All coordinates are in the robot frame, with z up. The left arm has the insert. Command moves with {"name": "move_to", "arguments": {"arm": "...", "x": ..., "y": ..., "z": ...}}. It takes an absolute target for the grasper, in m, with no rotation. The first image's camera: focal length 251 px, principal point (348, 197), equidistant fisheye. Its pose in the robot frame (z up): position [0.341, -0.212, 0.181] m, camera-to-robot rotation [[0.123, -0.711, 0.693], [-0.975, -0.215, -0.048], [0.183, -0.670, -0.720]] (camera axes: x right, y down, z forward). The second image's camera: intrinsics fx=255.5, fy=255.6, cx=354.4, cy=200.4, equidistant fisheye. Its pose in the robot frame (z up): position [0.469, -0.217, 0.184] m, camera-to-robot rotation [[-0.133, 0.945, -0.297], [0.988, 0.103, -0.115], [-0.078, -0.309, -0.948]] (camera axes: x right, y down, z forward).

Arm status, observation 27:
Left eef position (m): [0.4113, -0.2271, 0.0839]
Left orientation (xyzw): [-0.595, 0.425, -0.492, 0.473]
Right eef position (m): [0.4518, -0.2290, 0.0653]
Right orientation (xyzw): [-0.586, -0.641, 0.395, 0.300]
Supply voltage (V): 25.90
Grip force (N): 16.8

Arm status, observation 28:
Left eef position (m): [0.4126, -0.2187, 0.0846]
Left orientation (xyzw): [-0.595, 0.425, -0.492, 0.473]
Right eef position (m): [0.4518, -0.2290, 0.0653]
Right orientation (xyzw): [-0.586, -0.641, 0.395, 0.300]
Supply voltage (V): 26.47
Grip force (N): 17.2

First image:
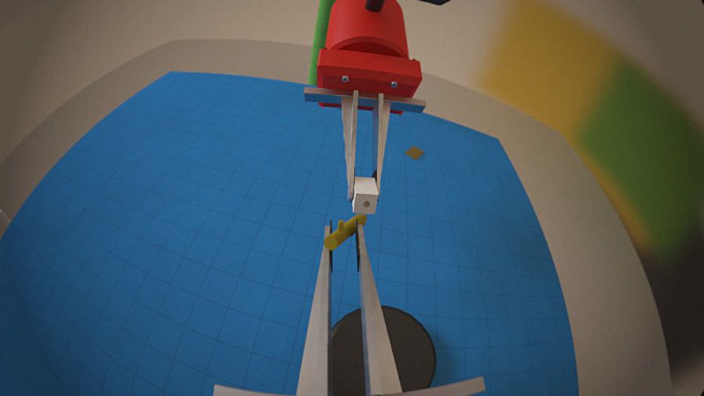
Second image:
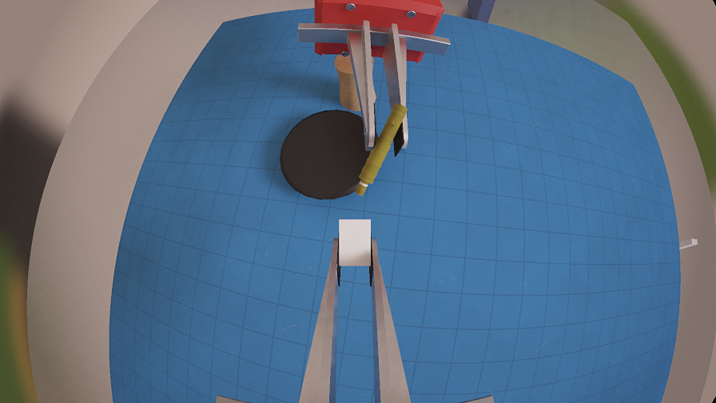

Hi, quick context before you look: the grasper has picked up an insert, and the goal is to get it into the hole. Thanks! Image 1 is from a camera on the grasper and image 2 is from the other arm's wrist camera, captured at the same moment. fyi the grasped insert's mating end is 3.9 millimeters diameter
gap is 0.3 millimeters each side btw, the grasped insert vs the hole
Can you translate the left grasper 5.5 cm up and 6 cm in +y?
{"name": "move_to", "arguments": {"arm": "left", "x": 0.4126, "y": -0.1587, "z": 0.1396}}

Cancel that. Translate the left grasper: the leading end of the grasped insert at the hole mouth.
{"name": "move_to", "arguments": {"arm": "left", "x": 0.4245, "y": -0.2198, "z": 0.0828}}
